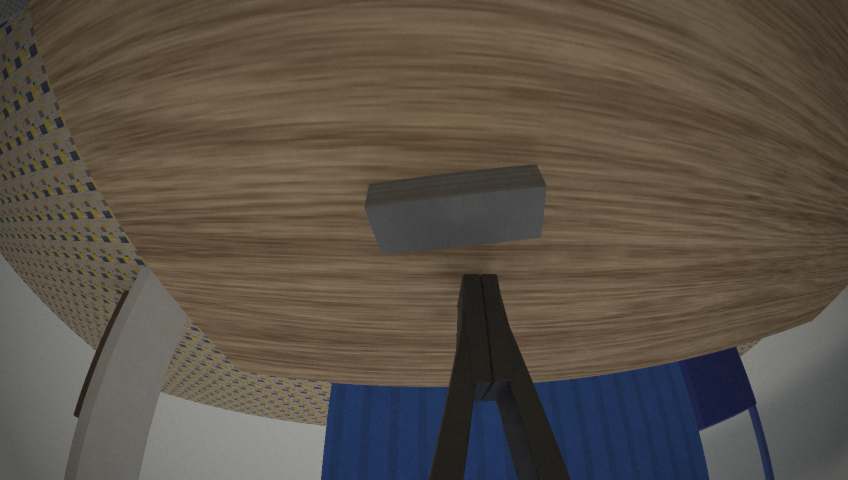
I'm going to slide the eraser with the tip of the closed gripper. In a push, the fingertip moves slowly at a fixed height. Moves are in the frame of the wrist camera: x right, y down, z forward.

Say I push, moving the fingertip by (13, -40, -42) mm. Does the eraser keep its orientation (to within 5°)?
No.

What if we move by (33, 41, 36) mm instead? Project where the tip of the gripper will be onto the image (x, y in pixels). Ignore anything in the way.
(524, 355)

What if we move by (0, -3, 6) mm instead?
(474, 280)

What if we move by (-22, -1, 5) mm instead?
(420, 287)

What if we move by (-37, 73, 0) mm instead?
(385, 449)
